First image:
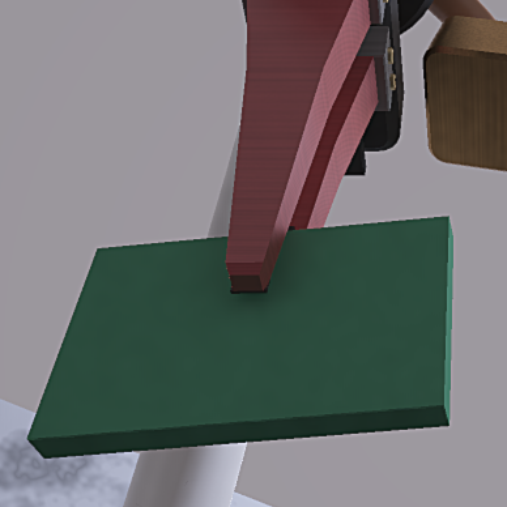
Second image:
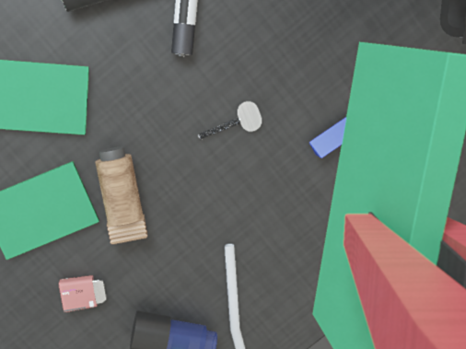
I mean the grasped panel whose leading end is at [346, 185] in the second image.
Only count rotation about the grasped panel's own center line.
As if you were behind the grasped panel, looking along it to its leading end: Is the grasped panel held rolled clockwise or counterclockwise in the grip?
clockwise
